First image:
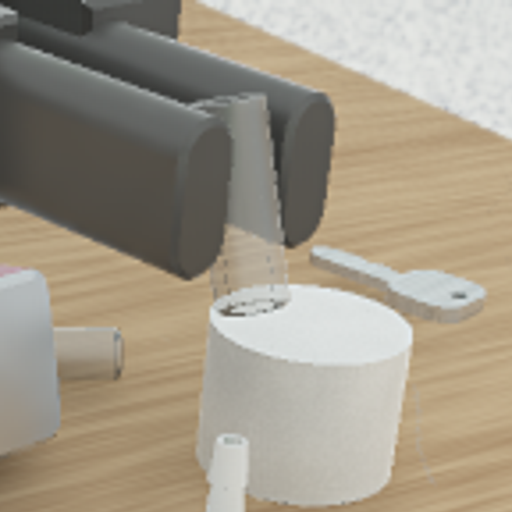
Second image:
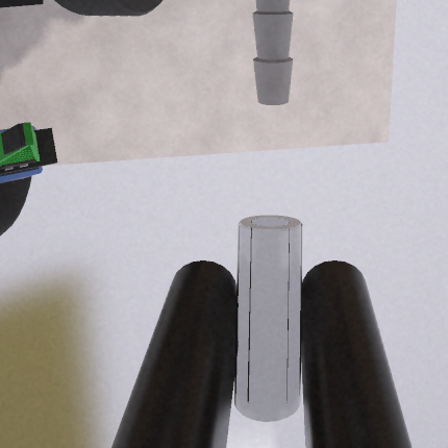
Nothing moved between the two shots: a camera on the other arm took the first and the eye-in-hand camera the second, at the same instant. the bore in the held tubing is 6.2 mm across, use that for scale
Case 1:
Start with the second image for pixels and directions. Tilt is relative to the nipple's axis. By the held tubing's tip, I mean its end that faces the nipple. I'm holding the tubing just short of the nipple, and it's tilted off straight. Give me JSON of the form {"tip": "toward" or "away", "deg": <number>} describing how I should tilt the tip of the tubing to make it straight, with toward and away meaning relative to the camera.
{"tip": "toward", "deg": 17}
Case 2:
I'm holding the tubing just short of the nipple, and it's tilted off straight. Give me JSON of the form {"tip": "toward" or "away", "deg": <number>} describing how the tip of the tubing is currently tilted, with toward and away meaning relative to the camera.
{"tip": "away", "deg": 17}
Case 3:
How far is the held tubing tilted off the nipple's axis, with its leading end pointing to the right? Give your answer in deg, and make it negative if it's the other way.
1
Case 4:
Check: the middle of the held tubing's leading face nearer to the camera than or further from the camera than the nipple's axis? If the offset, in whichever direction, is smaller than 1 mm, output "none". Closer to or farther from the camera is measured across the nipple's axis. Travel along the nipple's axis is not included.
further
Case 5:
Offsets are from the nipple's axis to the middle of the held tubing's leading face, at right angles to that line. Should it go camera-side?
Yes.
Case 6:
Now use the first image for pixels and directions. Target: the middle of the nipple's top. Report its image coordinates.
(232, 440)
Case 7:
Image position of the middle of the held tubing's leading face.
(252, 307)
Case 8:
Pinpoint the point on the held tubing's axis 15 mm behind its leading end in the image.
(238, 194)
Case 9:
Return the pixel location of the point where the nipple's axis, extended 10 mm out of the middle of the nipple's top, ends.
(239, 374)
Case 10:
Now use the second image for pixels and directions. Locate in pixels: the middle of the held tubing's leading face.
(270, 221)
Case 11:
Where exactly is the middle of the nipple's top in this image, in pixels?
(273, 101)
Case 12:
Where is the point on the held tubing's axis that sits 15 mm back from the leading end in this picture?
(268, 319)
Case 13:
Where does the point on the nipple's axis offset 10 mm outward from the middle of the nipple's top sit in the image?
(273, 164)
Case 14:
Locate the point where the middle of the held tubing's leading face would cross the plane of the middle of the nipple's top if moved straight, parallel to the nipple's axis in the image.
(269, 98)
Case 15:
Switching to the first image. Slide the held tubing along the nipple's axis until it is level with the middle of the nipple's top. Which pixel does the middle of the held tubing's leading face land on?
(237, 445)
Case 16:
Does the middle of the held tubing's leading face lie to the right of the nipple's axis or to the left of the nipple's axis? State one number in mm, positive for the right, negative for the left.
0.7
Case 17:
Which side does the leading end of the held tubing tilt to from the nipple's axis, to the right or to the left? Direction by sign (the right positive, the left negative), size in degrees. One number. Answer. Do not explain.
14
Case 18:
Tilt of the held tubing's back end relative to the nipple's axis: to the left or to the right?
left
